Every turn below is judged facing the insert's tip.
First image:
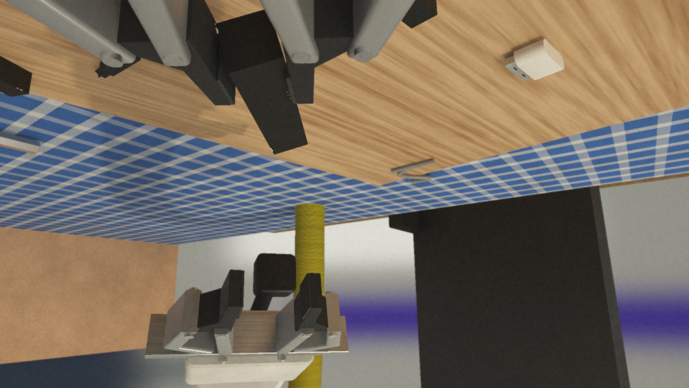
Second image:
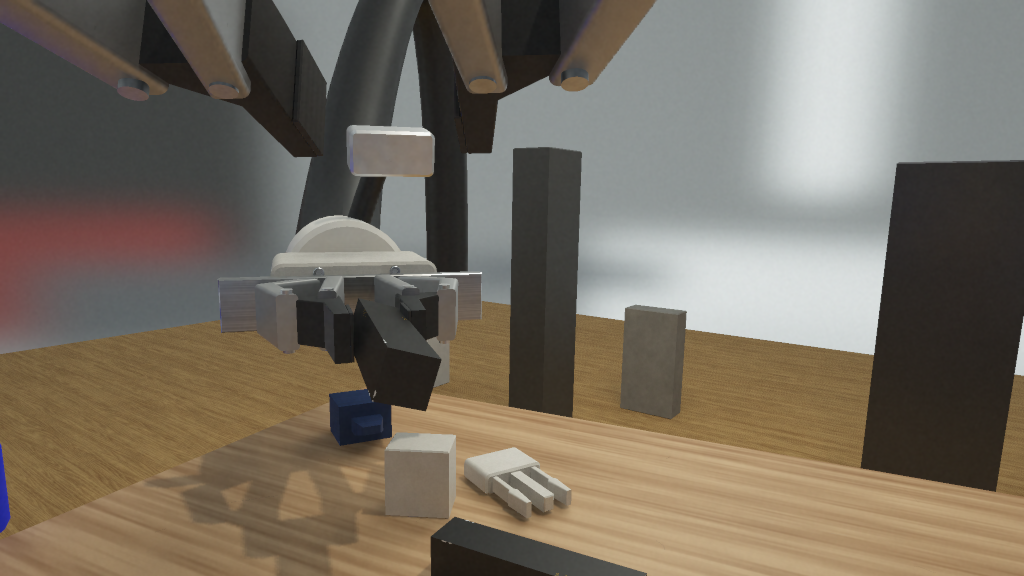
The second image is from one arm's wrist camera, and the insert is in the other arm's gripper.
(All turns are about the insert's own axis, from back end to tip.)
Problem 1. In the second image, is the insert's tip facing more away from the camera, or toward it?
toward
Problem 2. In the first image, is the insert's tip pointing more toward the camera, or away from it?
away
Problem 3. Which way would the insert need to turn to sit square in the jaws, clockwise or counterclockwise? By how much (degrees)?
counterclockwise, 17°
